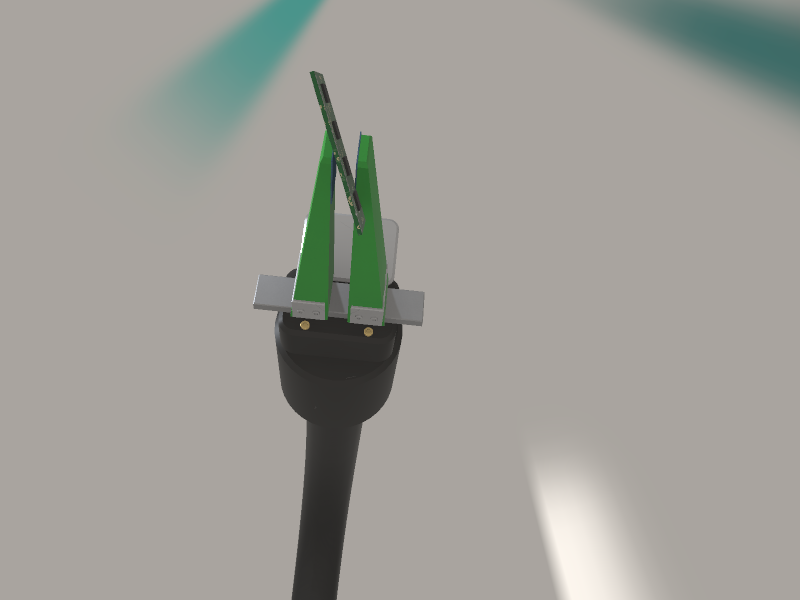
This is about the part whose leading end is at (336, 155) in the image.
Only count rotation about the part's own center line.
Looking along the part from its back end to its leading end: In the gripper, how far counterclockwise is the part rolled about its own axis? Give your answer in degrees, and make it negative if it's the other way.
-22.1
